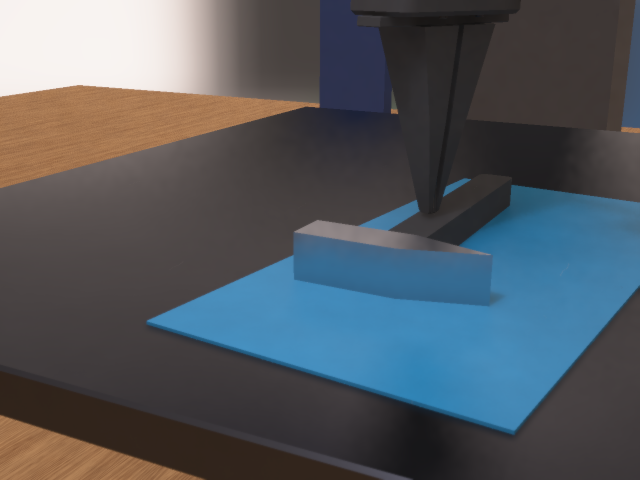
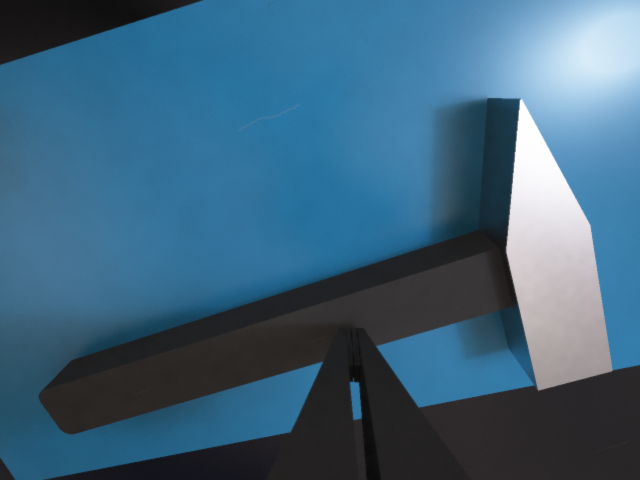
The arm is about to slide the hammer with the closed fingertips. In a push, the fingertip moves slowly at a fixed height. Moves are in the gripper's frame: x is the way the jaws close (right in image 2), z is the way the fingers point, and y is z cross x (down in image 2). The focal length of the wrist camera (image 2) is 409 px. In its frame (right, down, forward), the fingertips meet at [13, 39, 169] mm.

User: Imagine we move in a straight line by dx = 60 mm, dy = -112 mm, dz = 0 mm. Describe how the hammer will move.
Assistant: It slides along with almost no turn.

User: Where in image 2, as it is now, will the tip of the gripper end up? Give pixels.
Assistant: [550, 34]
